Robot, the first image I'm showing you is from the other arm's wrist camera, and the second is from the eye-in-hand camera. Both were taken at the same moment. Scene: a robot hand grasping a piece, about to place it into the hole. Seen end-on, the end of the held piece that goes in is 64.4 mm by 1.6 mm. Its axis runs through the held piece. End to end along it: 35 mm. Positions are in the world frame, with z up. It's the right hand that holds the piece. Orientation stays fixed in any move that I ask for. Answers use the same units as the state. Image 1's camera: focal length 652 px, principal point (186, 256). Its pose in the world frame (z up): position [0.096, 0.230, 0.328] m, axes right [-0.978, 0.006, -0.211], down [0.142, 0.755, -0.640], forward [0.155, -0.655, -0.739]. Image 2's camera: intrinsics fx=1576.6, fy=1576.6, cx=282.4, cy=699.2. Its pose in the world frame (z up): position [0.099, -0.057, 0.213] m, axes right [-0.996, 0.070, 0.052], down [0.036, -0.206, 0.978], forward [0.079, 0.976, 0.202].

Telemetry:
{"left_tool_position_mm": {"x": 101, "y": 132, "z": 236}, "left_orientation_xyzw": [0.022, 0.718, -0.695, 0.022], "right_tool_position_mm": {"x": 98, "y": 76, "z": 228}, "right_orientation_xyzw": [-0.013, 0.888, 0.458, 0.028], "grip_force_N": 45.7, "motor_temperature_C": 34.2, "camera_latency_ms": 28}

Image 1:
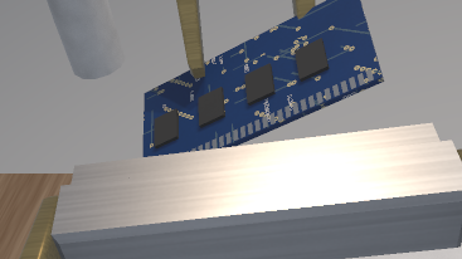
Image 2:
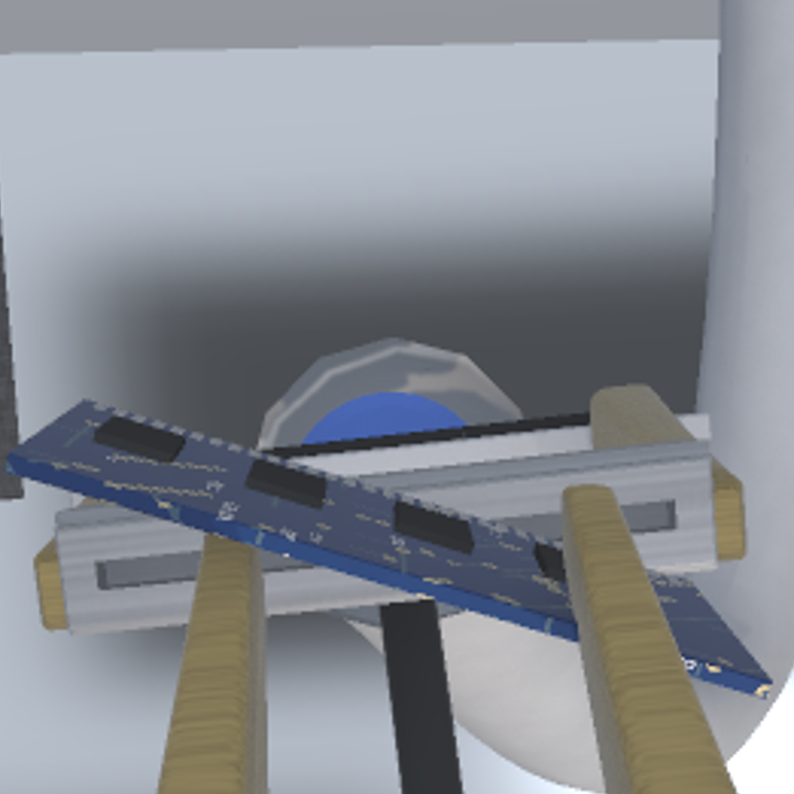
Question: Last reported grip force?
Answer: 45.7 N
